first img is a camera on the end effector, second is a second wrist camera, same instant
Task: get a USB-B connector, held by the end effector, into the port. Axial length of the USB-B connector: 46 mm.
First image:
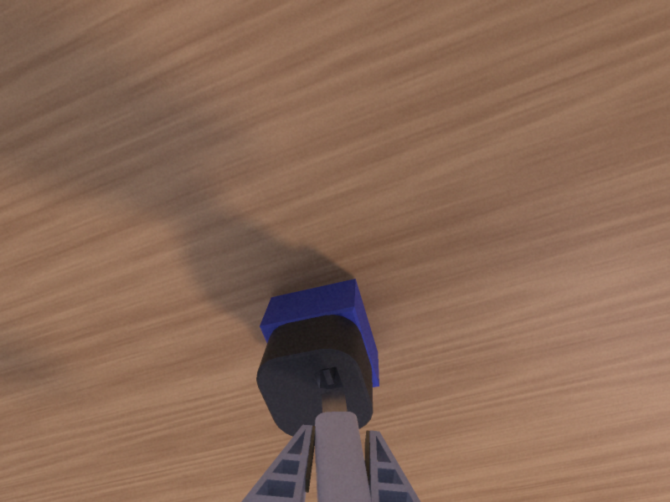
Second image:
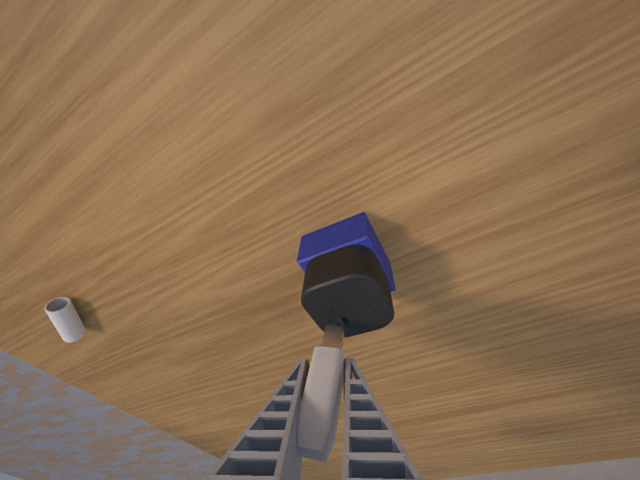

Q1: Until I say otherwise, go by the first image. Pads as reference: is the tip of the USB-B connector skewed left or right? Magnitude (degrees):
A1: 9° left
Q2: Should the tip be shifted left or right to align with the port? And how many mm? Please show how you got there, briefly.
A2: Tip at (332, 400), port at (328, 378)
Gap along the axis ≈ 5.9 mm
Pushed straight in, it lands at (333, 387)
Its miss has a component of 6.2 px right
Scale that way ≈ 2.99 px/mm
Offset = 6.2 / 2.99 = 2.1 mm
Answer: 2.1 mm left
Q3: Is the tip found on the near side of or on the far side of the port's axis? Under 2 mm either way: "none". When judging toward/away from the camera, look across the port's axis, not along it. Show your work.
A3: The first image: tip at (332, 400), port at (328, 378)
The second image: tip at (335, 330), port at (340, 323)
Let g be the gap along the axis, d the offset away from the first image's camera, and s the offset to the right in the first image
s ≈ 2.1 mm
In the first image it looks 6.3 mm out along the axis: 0.67 g + 0.74 d - 0.01 s = 6.3
In the second image it looks 2.8 mm out along the axis: 0.8 g - 0.6 d + 0.05 s = 2.8
Solving: g = 5.8 mm, d = 3.3 mm
Answer: Far side
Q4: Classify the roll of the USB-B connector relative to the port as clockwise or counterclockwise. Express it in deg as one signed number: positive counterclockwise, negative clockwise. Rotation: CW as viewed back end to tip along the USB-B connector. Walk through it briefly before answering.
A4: Across its tip, its midline runs from (320, 400) to (343, 399)
Matched to the port, that would run from (321, 403) to (343, 397)
So it's rolled about 19° clockwise
Answer: -19
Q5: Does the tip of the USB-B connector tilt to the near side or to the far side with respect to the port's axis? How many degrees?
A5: 3° to the far side
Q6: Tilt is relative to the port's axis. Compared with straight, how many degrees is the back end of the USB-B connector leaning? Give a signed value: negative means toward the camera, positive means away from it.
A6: -3°
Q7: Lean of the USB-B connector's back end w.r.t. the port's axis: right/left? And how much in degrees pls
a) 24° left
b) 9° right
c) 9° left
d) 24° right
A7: b
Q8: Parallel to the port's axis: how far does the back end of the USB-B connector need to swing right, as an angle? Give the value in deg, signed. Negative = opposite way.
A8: -9
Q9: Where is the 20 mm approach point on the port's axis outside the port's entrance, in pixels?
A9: (322, 427)
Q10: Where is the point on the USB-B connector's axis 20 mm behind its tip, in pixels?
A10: (337, 452)
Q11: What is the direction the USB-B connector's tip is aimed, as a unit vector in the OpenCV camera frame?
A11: [-0.08, -0.39, 0.92]
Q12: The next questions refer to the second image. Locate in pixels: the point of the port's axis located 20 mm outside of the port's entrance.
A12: (340, 364)
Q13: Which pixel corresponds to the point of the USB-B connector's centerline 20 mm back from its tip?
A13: (326, 374)
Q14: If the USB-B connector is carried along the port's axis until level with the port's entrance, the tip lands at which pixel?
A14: (335, 319)
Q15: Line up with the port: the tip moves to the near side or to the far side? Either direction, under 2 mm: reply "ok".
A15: Far side
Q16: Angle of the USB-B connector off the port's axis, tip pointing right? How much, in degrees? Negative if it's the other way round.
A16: 8
